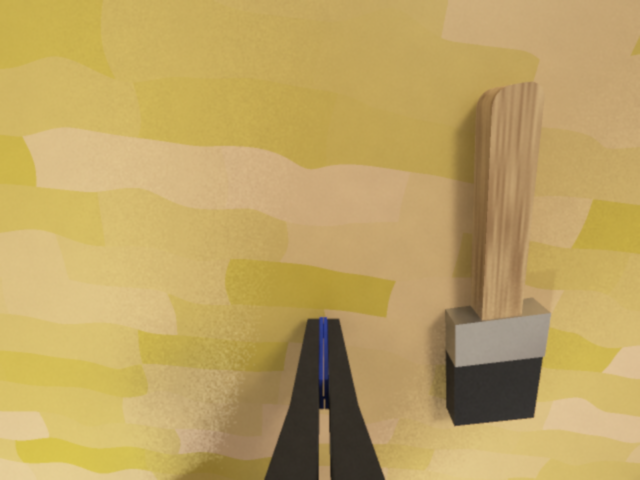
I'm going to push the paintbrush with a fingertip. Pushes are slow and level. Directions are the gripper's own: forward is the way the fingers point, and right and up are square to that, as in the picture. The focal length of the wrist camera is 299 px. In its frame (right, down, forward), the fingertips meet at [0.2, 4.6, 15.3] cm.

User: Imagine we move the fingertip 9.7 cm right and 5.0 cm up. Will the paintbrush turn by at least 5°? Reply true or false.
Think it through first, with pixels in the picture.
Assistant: The push goes from [323, 330] to [540, 238].
In the picture, it goes mostly right.
The center of mass is at [495, 312].
The push's line passes above the center of mass.
Pushing right, above the center of mass, turns it clockwise.
Answer: true

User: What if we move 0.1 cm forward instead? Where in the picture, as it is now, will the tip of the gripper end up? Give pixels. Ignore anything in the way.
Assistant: [323, 328]

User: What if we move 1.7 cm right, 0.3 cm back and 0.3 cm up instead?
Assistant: [357, 328]

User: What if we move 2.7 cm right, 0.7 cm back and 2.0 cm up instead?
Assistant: [381, 304]
